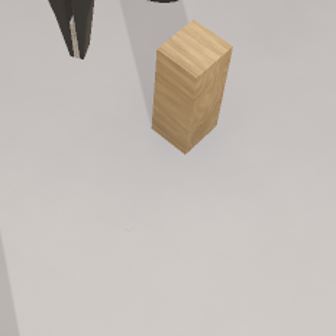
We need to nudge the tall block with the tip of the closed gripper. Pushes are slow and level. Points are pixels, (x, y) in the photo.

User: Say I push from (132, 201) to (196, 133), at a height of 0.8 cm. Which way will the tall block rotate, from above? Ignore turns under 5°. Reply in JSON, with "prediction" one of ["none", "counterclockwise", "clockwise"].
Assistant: {"prediction": "counterclockwise"}
